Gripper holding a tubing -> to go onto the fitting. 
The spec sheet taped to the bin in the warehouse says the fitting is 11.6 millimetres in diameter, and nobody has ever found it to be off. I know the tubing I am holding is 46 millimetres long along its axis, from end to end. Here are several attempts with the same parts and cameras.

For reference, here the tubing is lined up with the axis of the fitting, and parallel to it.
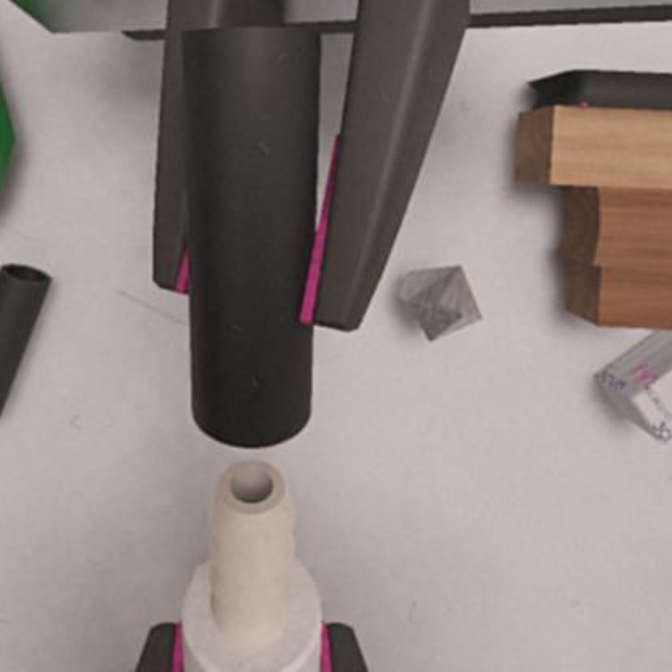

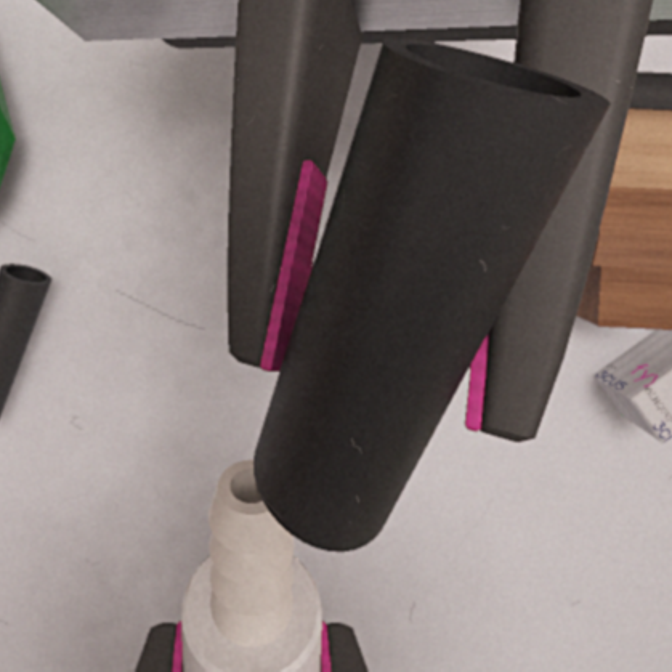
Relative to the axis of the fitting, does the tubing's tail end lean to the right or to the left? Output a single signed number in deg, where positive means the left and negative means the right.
-13

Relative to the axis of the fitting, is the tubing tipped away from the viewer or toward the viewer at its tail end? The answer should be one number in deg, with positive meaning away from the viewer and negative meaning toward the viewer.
-13
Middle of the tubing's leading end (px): (320, 475)
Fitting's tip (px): (251, 485)
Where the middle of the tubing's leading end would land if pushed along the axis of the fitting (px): (318, 552)

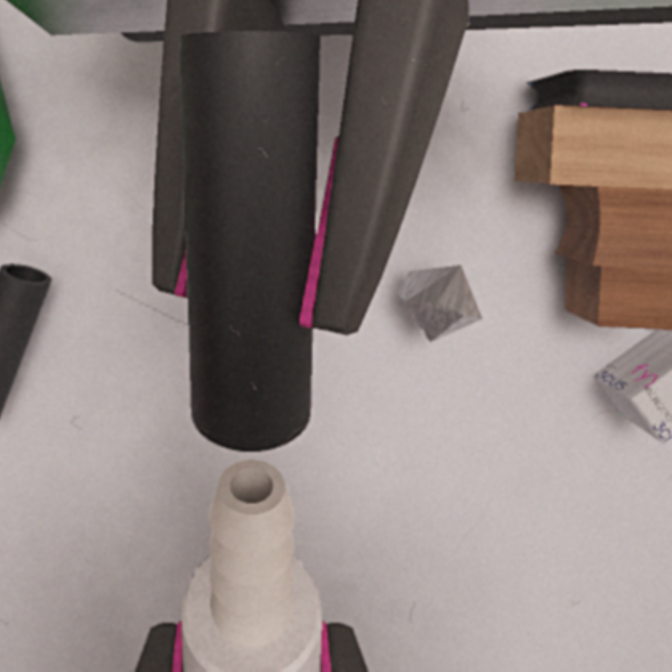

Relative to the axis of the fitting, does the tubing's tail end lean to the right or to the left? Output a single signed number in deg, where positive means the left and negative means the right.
0

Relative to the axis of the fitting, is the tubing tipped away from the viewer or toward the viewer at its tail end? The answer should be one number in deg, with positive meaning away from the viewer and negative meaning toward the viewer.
0
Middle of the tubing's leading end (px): (251, 409)
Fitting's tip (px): (251, 485)
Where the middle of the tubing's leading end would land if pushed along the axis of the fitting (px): (251, 486)

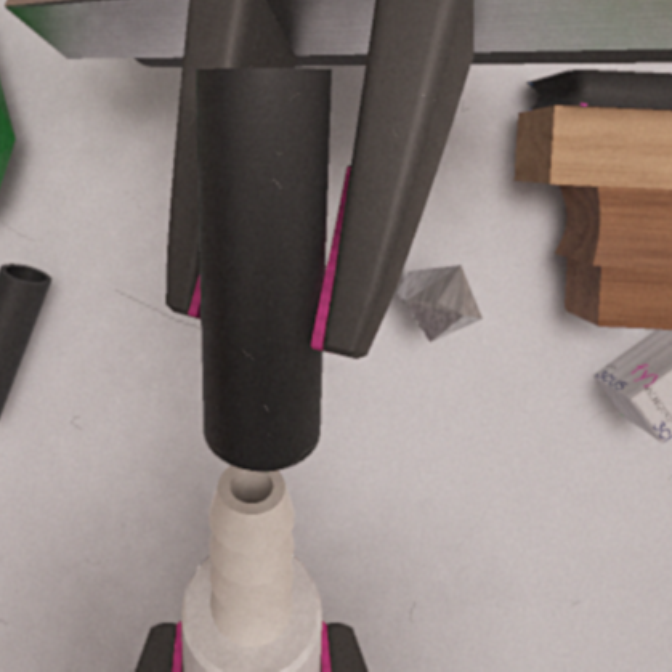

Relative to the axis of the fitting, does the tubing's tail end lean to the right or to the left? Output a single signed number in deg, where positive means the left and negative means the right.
0

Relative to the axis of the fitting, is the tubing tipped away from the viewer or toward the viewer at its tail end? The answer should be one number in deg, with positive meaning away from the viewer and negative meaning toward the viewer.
0
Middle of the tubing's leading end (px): (261, 428)
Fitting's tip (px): (251, 485)
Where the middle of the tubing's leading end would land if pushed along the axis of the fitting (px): (261, 480)

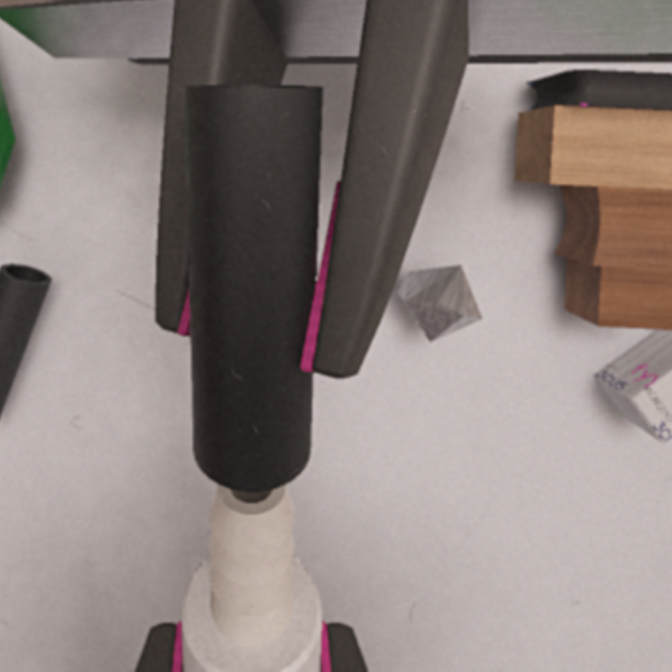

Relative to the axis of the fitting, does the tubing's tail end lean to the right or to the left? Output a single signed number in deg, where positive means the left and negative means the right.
0

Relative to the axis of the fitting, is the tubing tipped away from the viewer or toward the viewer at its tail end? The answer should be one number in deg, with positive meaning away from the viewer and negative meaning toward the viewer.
0
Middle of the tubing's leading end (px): (252, 445)
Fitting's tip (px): (251, 485)
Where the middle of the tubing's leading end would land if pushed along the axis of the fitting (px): (252, 485)

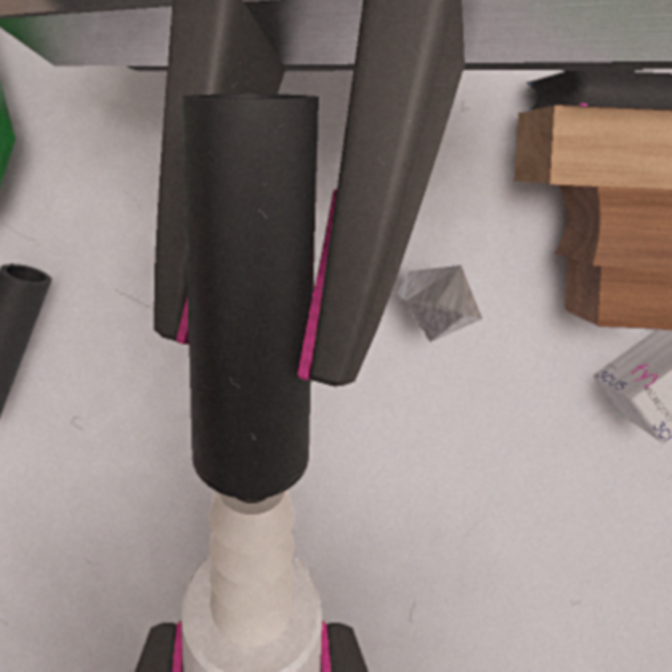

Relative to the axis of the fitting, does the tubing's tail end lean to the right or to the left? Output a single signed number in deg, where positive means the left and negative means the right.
0

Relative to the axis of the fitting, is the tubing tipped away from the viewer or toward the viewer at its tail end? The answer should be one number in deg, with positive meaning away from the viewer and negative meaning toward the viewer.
0
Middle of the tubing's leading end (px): (250, 452)
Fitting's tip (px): (251, 485)
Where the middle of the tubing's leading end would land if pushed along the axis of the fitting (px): (250, 485)

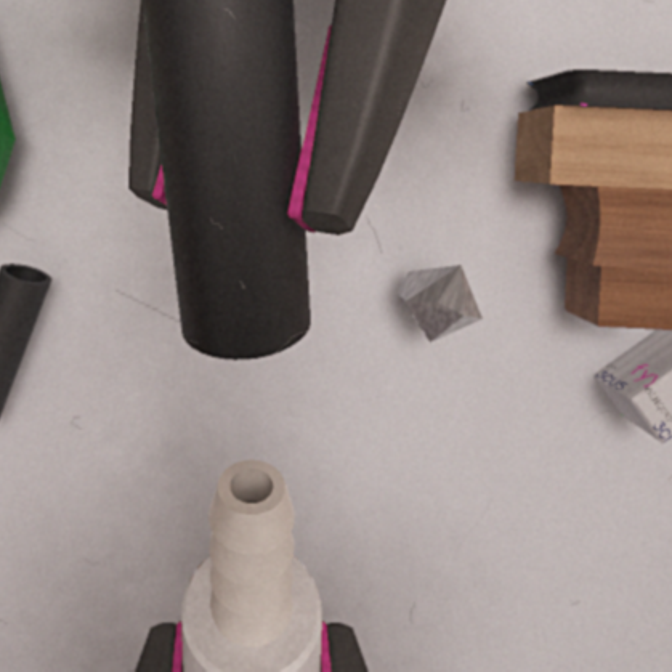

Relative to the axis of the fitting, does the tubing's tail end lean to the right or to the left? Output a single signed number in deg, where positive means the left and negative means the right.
4

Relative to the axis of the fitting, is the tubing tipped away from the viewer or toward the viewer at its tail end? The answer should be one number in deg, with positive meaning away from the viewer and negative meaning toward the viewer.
-1
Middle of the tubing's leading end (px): (246, 323)
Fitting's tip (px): (251, 485)
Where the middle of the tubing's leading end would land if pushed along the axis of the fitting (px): (246, 500)
